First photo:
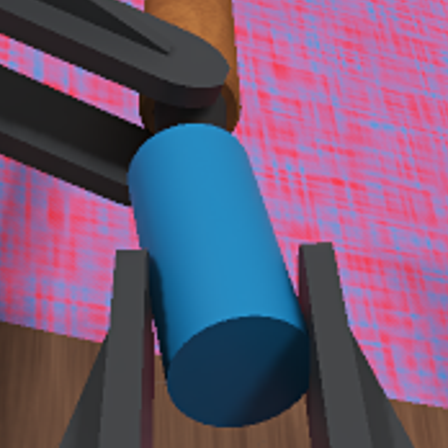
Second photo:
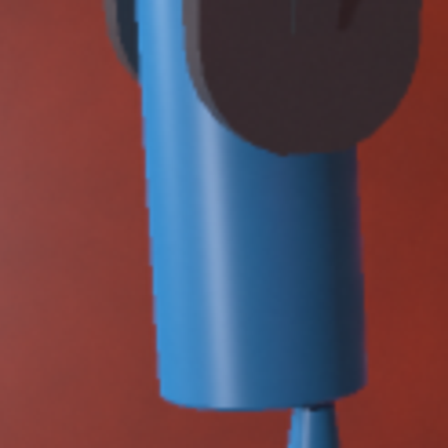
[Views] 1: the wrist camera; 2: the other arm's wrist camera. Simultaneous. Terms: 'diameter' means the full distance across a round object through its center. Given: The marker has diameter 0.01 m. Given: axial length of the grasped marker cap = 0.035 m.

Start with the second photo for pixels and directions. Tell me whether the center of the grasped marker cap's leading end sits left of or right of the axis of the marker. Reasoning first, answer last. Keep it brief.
Leading end at (264, 389), marker at (314, 403)
Gap along the axis ≈ 1.7 mm
Pushed straight on, it lands at (264, 411)
Its miss has a component of 49.9 px left
Scale that way ≈ 13.73 px/mm
Offset = 49.9 / 13.73 = 3.6 mm
Final answer: Left
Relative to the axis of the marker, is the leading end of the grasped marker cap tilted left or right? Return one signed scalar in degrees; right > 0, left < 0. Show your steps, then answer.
Leading end at (264, 389)
10 mm back along its center line: (256, 251)
If it were straight, that would be at (262, 255)
The difference has a component of 6.5 px left
At about 14.11 px/mm, that's 6.5 / 14.11 = 0.5 mm
Its back end leans asin(0.5 / 10) = 3° that way, so its leading end points right
Final answer: 3
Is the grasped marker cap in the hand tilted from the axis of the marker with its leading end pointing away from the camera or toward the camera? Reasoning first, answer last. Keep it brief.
Leading end at (264, 389)
10 mm back along its center line: (256, 251)
If it were straight, that would be at (262, 255)
The difference has a component of 4.7 px away from the camera
At about 3.6 px/mm, that's 4.7 / 3.6 = 1.3 mm
Its back end leans asin(1.3 / 10) = 7° that way, so its leading end points toward the camera
Final answer: Toward
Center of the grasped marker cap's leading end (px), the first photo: (189, 175)
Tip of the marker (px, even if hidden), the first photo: (191, 194)
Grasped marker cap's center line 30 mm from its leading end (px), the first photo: (232, 338)
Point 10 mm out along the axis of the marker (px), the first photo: (192, 242)
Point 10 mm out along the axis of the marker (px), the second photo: (314, 272)
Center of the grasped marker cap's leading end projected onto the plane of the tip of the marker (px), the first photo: (189, 167)
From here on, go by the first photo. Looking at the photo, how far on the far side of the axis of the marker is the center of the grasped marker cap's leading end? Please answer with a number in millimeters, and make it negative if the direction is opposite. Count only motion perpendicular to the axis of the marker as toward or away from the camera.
-4.0
